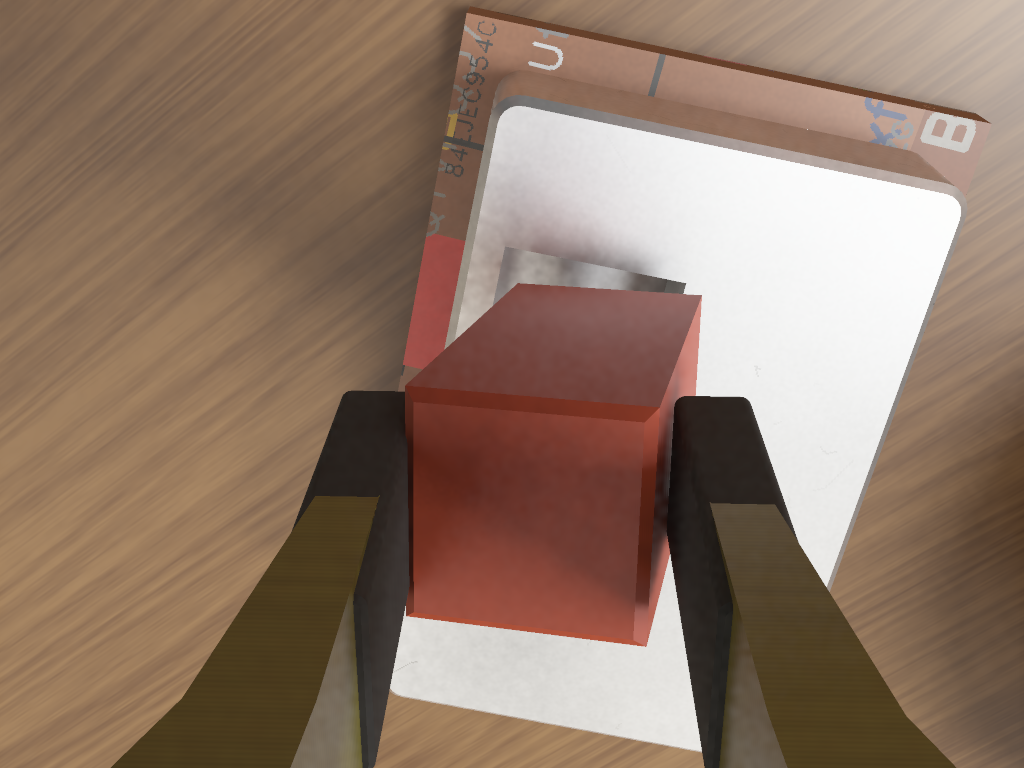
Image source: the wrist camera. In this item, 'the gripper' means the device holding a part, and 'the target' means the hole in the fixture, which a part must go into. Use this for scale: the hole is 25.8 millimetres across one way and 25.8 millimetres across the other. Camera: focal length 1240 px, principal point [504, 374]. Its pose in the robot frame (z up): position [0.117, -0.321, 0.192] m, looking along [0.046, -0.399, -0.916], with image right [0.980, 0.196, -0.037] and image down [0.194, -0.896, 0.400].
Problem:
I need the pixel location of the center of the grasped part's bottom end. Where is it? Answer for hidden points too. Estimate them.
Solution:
[606, 375]
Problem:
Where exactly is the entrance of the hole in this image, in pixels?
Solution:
[575, 348]
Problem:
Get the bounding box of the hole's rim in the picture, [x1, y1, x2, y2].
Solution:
[470, 246, 686, 444]
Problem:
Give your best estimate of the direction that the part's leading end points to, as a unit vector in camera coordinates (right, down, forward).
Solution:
[0.23, -0.27, 0.94]
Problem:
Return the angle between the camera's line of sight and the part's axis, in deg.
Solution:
18°
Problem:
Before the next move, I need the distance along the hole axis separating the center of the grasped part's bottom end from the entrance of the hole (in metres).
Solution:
0.010 m
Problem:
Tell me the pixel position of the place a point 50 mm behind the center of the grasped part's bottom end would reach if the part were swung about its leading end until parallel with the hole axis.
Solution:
[625, 578]
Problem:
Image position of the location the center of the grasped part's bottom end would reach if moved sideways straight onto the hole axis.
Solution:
[576, 375]
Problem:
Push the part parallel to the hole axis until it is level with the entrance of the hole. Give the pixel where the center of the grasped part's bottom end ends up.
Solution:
[603, 348]
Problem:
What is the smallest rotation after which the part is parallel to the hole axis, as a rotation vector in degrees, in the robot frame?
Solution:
[5, 12, 0]
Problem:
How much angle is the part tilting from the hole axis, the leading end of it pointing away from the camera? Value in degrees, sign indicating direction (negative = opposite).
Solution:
+9
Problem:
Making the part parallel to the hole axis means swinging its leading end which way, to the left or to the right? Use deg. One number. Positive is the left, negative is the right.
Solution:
+10
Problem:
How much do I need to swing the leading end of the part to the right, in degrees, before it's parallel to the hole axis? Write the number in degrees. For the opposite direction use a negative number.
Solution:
-10
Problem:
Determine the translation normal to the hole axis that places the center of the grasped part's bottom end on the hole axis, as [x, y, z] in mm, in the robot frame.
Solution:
[-3.9, -0.8, 0.0]
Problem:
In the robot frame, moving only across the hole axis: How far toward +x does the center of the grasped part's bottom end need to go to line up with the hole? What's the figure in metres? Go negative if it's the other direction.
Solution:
-0.004
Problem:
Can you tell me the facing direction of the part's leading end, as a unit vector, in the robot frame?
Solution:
[0.21, -0.09, -0.97]
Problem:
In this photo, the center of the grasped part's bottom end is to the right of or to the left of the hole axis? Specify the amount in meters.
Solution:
Right, 0.004 m
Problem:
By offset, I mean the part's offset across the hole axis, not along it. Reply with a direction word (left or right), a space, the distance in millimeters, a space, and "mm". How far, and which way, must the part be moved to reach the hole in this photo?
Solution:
left 4 mm
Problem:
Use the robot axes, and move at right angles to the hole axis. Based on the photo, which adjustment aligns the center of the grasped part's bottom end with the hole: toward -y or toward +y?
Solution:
-y
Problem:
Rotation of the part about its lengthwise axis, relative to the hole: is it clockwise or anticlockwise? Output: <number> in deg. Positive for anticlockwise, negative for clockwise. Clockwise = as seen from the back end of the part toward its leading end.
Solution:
+11
